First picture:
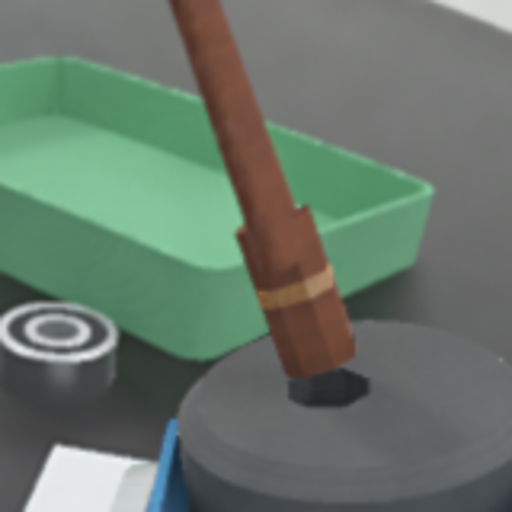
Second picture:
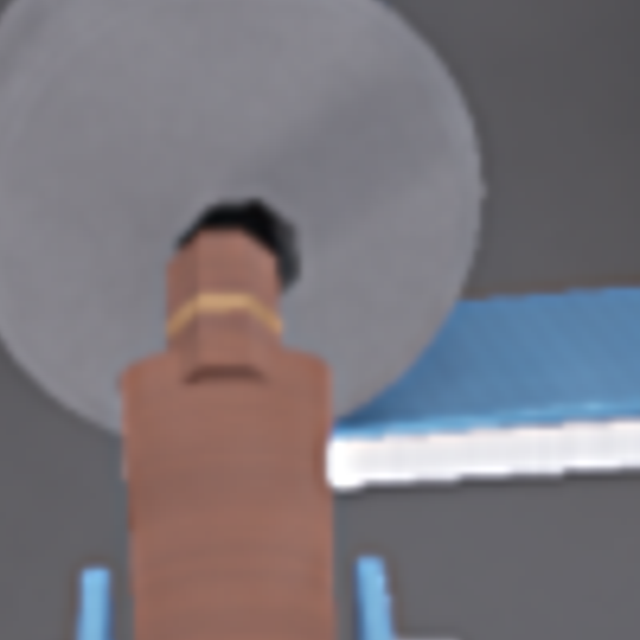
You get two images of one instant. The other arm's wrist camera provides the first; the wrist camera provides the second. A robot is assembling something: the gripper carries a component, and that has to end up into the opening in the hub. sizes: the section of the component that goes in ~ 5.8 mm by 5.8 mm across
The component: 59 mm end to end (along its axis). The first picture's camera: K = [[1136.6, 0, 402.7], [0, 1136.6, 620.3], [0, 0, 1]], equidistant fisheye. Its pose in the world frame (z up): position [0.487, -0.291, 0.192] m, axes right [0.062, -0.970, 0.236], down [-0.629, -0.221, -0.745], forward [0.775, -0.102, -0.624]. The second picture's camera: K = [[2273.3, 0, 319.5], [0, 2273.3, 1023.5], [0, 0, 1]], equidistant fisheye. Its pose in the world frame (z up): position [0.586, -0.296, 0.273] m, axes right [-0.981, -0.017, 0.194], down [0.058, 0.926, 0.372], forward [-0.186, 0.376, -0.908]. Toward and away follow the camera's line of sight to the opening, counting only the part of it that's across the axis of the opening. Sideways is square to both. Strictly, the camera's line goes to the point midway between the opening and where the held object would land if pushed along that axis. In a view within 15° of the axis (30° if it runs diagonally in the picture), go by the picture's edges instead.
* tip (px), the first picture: [322, 362]
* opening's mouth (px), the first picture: [327, 387]
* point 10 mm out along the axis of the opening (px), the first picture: [321, 269]
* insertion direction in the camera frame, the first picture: [0.01, 0.78, 0.63]
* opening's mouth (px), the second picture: [239, 258]
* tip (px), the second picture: [221, 275]
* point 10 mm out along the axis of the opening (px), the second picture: [269, 316]
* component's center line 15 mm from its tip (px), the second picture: [227, 447]
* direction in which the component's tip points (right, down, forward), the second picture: [-0.05, -0.80, 0.60]
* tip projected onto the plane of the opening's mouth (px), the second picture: [217, 266]
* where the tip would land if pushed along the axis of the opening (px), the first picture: [323, 381]

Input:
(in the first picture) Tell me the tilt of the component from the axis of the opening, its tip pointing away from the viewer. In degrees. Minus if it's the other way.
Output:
-9

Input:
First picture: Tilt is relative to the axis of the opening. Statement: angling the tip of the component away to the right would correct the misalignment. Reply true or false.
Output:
false

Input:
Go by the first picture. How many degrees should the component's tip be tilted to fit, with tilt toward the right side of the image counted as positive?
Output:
-16°
